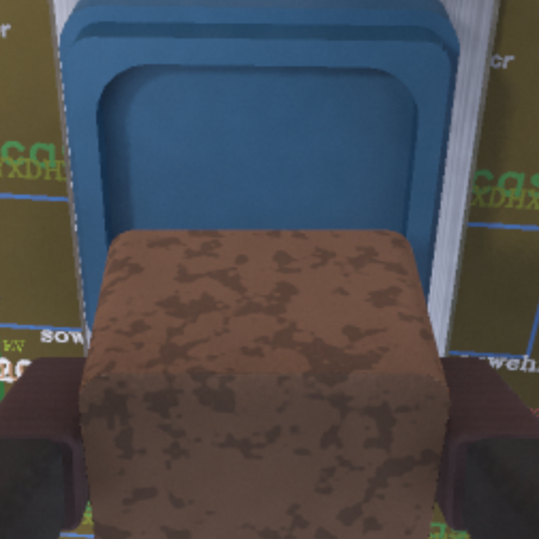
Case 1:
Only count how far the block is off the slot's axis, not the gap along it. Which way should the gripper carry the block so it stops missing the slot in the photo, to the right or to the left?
It should carry it to the left.
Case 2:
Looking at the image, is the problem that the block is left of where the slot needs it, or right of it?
It's right of it.
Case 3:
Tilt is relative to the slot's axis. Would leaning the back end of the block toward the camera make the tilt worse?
No
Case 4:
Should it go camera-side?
Yes.
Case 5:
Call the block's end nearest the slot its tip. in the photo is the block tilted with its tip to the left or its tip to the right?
left
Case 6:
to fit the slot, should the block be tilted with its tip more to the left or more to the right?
right
